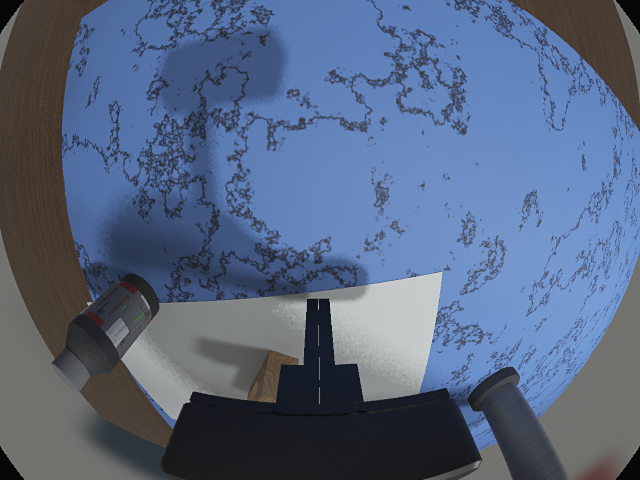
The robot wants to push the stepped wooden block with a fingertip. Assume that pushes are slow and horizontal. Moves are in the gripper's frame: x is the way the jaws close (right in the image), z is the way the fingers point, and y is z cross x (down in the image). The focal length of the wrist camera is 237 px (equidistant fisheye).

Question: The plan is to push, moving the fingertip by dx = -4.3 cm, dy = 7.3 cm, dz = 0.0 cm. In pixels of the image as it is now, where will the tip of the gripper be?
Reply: (271, 368)

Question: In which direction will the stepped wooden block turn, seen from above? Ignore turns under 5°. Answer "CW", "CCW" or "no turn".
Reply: CCW
